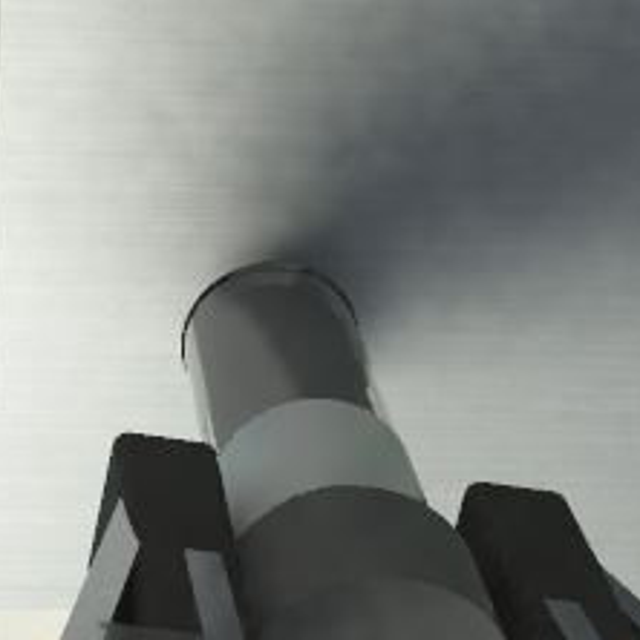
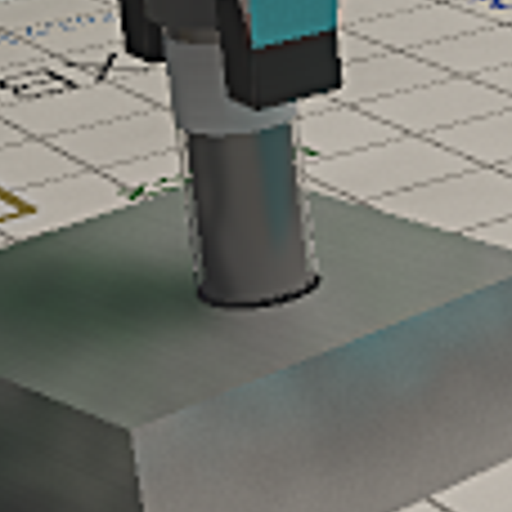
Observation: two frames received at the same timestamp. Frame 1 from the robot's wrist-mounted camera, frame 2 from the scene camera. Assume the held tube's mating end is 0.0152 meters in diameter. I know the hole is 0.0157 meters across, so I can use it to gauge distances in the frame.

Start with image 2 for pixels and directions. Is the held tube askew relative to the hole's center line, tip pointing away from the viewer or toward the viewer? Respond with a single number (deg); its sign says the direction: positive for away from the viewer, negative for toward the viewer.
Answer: +1
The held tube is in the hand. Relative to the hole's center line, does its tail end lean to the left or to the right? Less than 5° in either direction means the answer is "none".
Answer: none
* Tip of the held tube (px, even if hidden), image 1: (269, 341)
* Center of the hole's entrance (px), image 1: (269, 342)
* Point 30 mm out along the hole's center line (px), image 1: (341, 544)
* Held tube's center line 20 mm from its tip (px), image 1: (306, 466)
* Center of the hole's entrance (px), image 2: (258, 286)
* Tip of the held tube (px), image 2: (257, 284)
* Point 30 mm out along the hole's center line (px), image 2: (227, 61)
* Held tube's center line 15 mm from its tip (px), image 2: (243, 174)
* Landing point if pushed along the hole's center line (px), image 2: (257, 286)
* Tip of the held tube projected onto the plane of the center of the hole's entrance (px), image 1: (268, 339)
